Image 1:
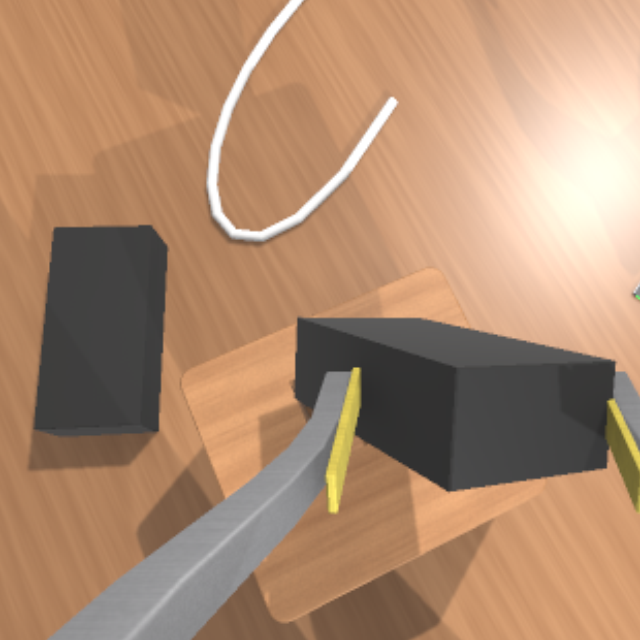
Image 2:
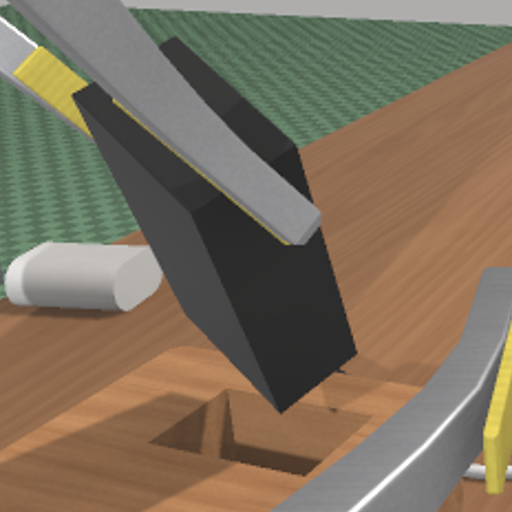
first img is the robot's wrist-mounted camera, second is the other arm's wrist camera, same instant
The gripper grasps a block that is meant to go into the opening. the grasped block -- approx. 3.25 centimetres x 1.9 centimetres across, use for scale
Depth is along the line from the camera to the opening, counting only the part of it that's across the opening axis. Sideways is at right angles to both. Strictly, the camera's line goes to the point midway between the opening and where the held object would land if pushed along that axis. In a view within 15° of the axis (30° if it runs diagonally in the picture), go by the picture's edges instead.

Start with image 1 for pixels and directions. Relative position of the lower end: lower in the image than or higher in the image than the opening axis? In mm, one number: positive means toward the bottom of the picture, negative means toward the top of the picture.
-5.5

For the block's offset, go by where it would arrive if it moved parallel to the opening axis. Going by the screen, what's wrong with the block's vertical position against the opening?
It's high
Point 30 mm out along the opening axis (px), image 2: [245, 296]
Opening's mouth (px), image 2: [263, 429]

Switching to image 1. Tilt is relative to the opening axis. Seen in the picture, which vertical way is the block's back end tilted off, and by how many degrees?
Down, 20°

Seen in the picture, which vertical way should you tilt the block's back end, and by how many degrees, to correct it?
Up, 20°

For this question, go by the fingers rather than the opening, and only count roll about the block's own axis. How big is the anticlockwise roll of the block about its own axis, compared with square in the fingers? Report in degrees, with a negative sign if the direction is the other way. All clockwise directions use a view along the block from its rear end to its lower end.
-4
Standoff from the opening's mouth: 18.7 mm
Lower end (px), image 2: [270, 334]

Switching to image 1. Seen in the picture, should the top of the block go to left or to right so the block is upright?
left
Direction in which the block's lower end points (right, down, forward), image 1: [-0.51, -0.11, 0.85]
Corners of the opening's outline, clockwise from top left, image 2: [147, 443], [227, 388], [374, 415], [304, 476]

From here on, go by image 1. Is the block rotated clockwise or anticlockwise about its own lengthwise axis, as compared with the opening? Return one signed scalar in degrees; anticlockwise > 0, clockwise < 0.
-22

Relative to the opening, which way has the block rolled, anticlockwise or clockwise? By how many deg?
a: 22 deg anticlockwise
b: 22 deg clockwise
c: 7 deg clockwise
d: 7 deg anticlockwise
b
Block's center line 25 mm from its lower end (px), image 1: [407, 374]
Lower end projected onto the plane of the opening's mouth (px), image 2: [281, 414]
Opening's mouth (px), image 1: [372, 392]
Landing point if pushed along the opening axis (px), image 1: [361, 372]
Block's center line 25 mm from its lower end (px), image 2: [244, 269]
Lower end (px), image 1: [359, 356]
